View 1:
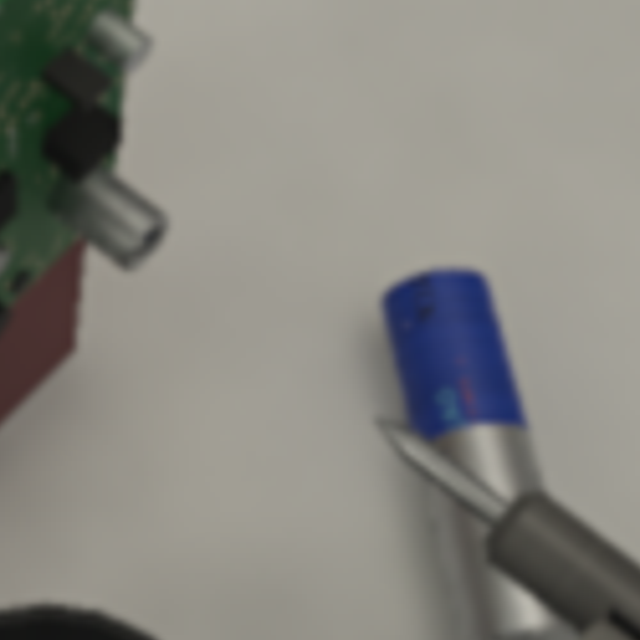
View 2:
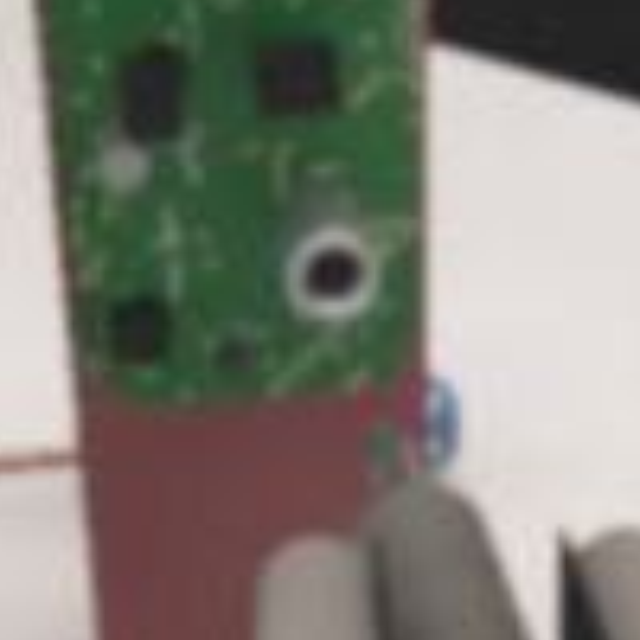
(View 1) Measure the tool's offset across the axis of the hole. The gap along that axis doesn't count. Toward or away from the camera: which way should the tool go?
Away from the camera
